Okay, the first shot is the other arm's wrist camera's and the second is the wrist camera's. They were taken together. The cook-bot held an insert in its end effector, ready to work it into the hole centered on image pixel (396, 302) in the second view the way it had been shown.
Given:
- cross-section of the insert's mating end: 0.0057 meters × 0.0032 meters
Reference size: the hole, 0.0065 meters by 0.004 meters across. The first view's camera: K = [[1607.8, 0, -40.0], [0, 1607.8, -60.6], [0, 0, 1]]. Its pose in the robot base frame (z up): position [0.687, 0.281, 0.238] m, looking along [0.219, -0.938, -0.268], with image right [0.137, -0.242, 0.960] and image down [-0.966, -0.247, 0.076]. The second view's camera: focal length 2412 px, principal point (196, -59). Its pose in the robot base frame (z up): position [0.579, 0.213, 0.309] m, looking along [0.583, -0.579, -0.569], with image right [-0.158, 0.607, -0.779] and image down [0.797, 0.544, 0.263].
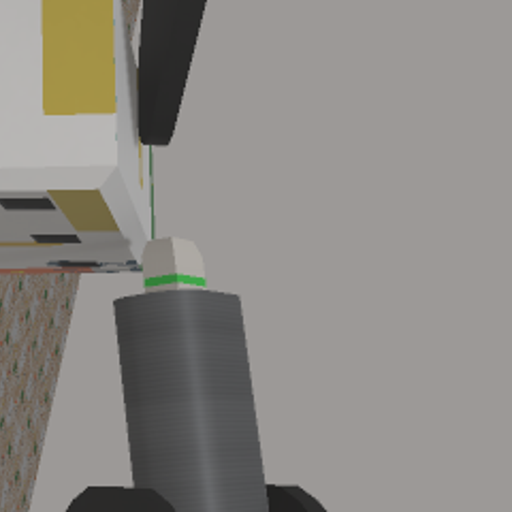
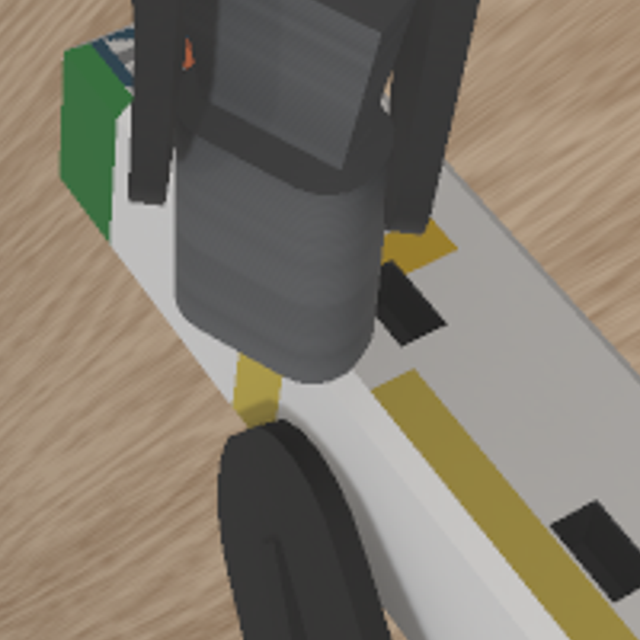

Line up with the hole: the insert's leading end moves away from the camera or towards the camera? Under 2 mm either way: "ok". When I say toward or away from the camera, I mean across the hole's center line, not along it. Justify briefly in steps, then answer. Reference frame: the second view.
The second view: leading end at (271, 349), hole at (396, 302)
The first view: leading end at (170, 241), hole at (56, 239)
Let g be the gap along the axis, d the offset away from the second view's camera, and s the offset to the right in the second view
s ≈ -7.9 mm
In the second view it looks -4.8 mm out along the axis: 0.63 g + 0.78 d + 0.03 s = -4.8
In the first view it looks 0.2 mm out along the axis: 0.99 g + 0.09 d - 0.07 s = 0.2
Solving: g = 0.2 mm, d = -6.0 mm
Answer: Away

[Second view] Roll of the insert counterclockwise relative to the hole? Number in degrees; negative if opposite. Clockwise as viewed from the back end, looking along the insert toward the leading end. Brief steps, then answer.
Across its leading end, its midline runs from (244, 334) to (298, 365)
Matched to the hole, that would run from (253, 326) to (289, 373)
So it's rolled about 24° counterclockwise
Answer: 24

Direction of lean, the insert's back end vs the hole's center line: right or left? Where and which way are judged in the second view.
Left

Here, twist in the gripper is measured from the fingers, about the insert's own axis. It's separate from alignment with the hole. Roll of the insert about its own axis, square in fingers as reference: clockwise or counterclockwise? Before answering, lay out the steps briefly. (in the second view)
Across its leading end, its midline runs from (244, 334) to (298, 365)
Square in the fingers, that would run from (239, 346) to (303, 352)
So it's rolled about 28° clockwise
Answer: Clockwise

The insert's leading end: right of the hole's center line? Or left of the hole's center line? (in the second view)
Left

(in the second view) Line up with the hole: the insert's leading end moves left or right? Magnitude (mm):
Right, 7.9 mm

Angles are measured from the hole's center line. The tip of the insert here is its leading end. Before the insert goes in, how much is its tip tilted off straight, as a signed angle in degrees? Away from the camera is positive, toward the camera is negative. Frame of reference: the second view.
+5°
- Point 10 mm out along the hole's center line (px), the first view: (58, 355)
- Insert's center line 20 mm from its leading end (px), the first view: (199, 480)
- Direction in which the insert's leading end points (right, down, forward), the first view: [-0.08, -0.94, 0.34]
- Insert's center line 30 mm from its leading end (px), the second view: (286, 65)
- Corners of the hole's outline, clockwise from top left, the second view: (346, 281), (392, 259), (447, 324), (401, 347)
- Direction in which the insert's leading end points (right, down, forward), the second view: [-0.01, 0.68, 0.74]
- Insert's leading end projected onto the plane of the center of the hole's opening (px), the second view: (271, 352)
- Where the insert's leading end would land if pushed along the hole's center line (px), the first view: (170, 238)

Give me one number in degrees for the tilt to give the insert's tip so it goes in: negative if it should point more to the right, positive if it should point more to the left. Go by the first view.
-5°

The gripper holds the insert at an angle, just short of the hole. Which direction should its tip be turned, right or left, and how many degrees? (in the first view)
Right, 5 degrees
